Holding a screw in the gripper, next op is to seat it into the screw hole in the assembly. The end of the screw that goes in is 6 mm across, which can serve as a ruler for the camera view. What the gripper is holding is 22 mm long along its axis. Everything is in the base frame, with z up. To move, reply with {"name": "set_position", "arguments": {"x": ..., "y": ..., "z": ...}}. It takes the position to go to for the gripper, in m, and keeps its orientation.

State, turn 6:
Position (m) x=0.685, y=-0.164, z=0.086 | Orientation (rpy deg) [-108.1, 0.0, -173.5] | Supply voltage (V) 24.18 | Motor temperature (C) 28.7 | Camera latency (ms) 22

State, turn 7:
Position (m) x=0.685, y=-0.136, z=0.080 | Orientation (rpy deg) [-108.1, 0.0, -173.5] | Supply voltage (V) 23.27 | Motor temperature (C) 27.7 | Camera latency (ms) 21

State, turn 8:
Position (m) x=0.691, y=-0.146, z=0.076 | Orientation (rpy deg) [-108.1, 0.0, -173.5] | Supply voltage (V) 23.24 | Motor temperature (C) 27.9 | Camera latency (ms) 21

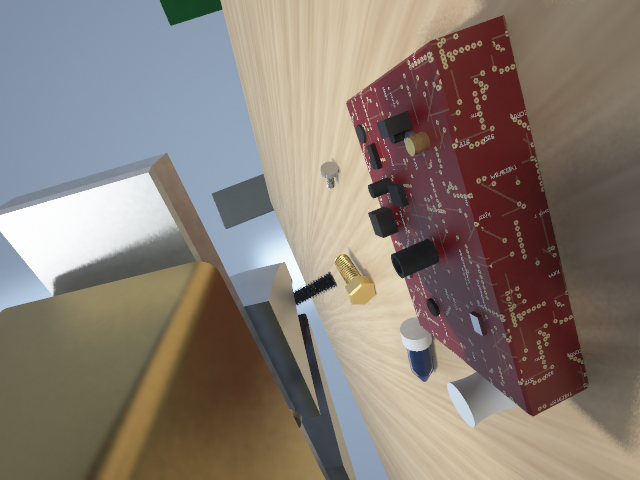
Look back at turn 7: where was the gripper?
x=0.685, y=-0.136, z=0.080
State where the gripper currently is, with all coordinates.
x=0.691, y=-0.146, z=0.076
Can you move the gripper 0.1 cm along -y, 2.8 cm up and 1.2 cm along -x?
{"name": "set_position", "arguments": {"x": 0.679, "y": -0.147, "z": 0.104}}
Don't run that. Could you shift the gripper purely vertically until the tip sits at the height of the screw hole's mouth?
{"name": "set_position", "arguments": {"x": 0.691, "y": -0.146, "z": 0.053}}
